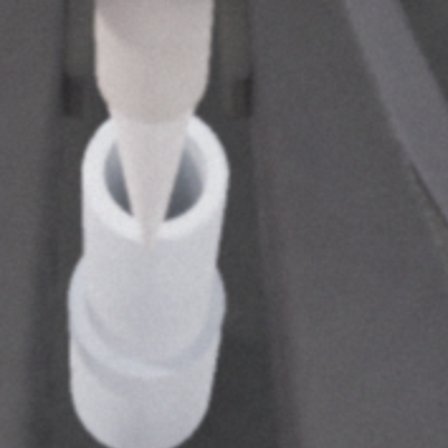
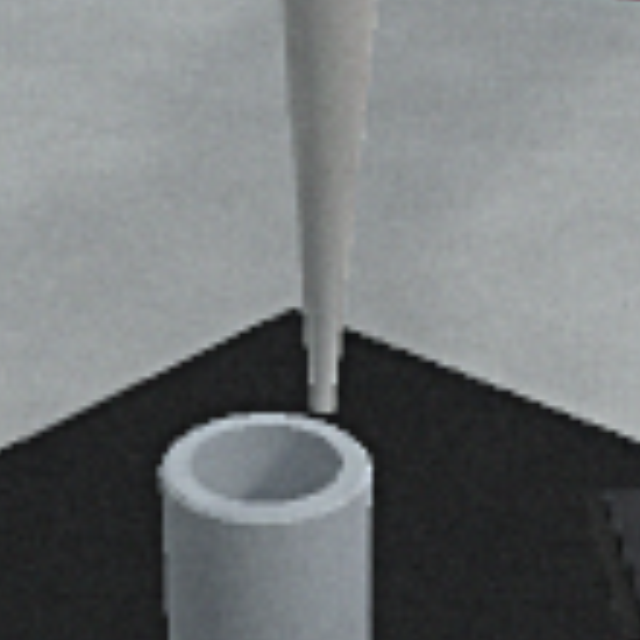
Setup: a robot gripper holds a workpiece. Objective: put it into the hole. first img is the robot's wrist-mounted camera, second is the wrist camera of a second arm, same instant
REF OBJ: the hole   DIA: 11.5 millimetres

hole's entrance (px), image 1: (155, 171)
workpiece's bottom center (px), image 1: (148, 242)
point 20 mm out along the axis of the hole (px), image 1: (160, 100)
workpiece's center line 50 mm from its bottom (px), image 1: (152, 50)
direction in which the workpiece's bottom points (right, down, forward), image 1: [0.00, 0.54, 0.84]
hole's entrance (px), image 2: (265, 462)
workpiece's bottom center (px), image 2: (322, 408)
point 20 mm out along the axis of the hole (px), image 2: (261, 214)
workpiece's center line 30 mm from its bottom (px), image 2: (327, 34)
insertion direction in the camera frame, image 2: [0.02, 0.89, 0.45]
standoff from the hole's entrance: 1 mm
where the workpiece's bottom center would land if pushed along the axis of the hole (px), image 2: (322, 416)
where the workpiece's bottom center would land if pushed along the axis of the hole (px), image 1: (148, 244)
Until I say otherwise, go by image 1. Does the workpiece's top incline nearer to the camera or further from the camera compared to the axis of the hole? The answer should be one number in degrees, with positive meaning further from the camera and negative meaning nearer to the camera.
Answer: 0
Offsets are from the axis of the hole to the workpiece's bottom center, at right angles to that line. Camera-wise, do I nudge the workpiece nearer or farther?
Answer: farther
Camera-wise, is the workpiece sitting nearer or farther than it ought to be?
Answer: nearer
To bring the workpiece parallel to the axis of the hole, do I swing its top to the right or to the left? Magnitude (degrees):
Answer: right, 1°
